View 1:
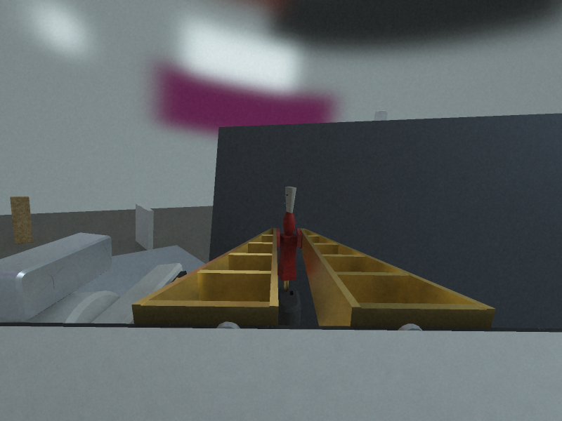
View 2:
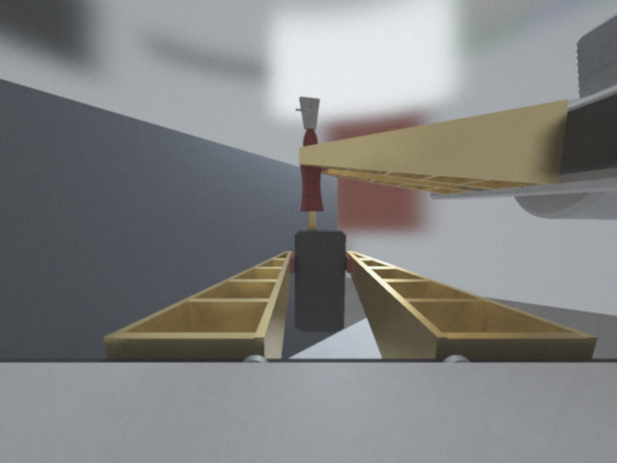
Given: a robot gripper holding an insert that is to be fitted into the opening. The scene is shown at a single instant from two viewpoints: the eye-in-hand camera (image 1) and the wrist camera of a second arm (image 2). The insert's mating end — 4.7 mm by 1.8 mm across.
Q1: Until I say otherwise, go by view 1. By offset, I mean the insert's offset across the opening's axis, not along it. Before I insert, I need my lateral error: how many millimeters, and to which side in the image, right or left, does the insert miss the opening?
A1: 3.6 mm, left
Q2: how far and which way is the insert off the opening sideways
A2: 3.6 mm left
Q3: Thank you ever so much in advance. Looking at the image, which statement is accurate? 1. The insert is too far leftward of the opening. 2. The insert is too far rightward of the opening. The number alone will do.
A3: 1
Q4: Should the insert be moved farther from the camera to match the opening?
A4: No
